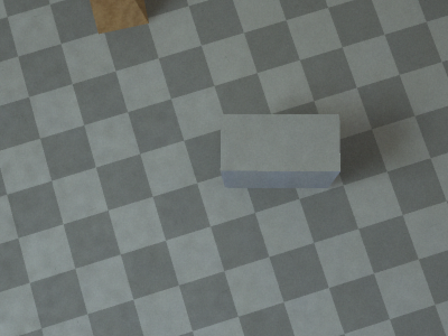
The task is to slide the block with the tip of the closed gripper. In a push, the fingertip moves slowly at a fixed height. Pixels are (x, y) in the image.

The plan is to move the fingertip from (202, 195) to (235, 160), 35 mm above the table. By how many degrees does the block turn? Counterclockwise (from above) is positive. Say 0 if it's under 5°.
-13
